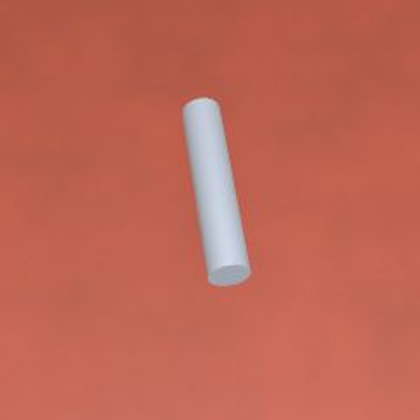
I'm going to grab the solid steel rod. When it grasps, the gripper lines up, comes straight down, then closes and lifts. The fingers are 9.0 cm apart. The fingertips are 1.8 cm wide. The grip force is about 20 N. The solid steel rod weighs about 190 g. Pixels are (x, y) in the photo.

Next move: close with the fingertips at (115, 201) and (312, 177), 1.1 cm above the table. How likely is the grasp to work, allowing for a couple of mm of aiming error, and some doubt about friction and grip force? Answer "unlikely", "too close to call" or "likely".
too close to call
